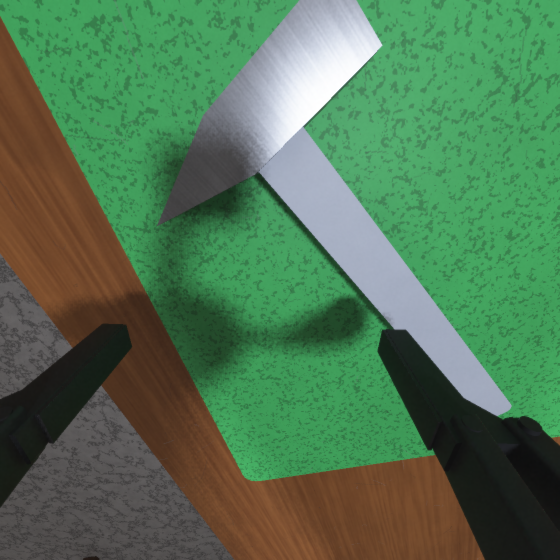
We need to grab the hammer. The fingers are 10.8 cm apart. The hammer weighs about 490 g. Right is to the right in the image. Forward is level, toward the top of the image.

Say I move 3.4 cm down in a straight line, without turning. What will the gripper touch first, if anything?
The hammer
